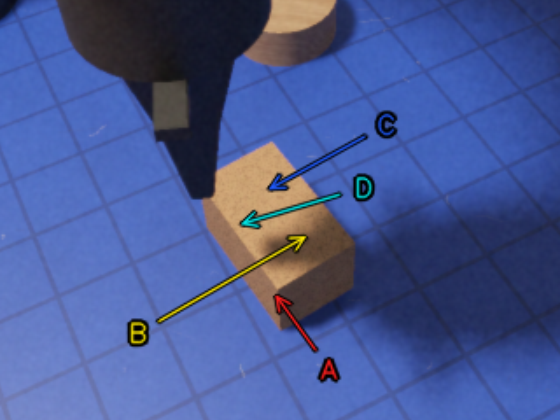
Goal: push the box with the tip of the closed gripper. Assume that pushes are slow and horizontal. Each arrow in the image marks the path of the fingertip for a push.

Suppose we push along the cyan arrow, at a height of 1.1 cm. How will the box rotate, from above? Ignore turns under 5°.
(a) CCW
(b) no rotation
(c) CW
a
